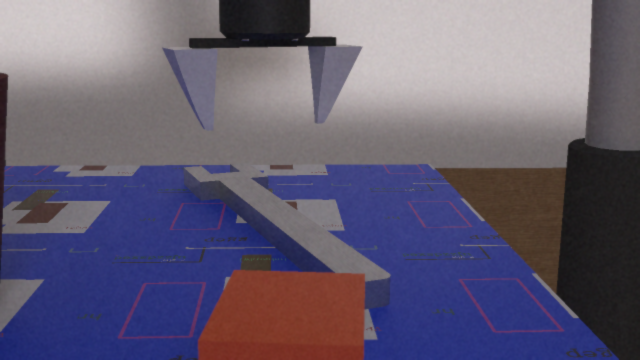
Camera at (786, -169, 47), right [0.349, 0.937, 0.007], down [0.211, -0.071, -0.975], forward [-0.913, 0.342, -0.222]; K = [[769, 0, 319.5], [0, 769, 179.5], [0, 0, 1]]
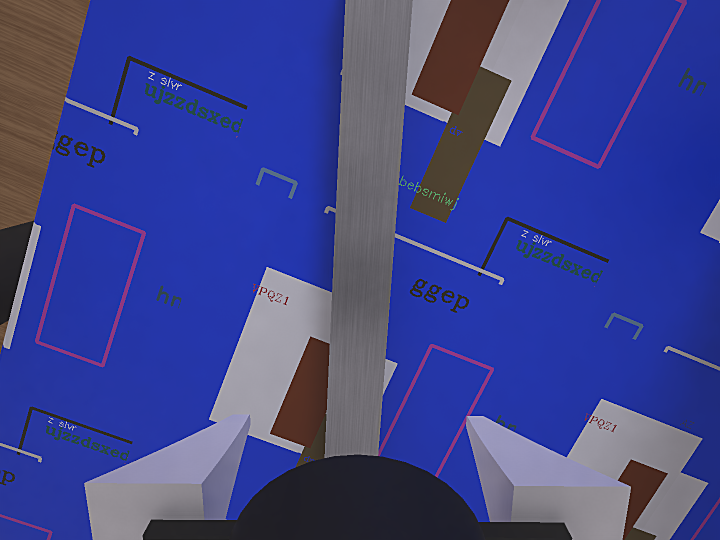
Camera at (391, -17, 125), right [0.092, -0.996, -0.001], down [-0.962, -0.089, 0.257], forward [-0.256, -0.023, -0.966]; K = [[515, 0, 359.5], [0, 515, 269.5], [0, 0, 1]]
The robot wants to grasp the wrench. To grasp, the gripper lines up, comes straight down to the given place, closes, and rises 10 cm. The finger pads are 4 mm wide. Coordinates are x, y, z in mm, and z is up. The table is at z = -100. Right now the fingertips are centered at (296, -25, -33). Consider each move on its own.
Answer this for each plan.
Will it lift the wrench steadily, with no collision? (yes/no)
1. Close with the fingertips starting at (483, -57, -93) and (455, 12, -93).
no
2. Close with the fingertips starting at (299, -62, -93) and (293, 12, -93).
yes
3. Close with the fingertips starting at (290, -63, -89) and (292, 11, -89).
yes
